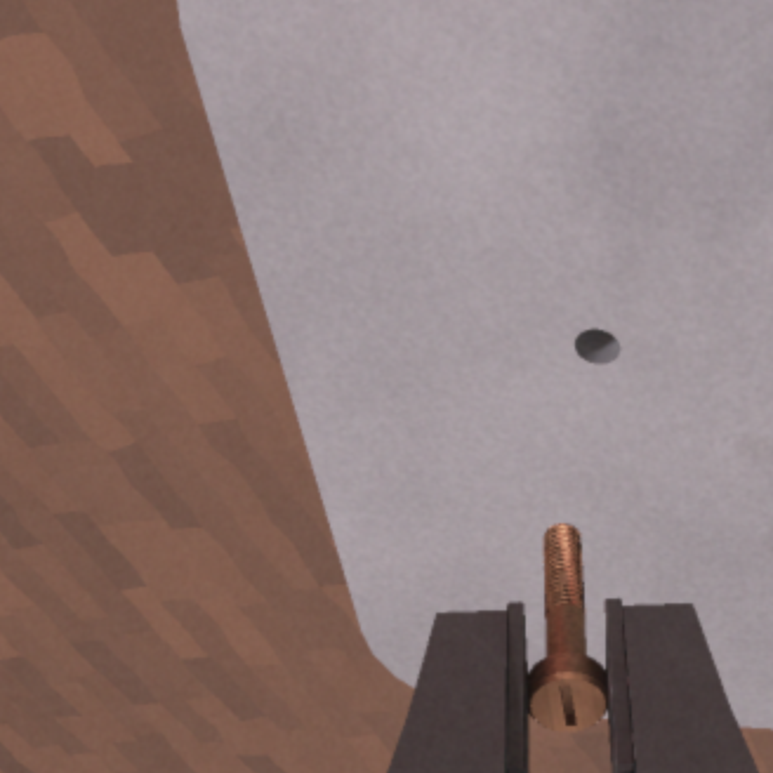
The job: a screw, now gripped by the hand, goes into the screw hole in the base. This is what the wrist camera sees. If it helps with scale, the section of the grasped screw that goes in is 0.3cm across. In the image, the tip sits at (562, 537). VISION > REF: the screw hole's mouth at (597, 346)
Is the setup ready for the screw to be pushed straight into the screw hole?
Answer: Not yet. Swing the screw's back end 9° left and 9° away from the camera, pivoting on its tip. Move the screw 5.0 mm towards the camera. Then push it straight in.
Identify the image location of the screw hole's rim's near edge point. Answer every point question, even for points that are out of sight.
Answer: (601, 329)
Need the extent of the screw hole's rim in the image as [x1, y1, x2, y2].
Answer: [574, 329, 620, 364]
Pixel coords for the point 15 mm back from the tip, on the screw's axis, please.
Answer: (567, 682)
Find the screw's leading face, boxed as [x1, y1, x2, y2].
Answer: [542, 522, 581, 551]
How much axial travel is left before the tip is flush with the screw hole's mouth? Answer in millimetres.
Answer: 16.6 mm
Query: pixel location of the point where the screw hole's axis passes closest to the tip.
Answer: (565, 492)
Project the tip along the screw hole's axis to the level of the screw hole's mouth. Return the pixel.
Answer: (593, 390)
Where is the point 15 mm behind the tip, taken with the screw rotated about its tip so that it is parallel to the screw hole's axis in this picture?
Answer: (527, 699)
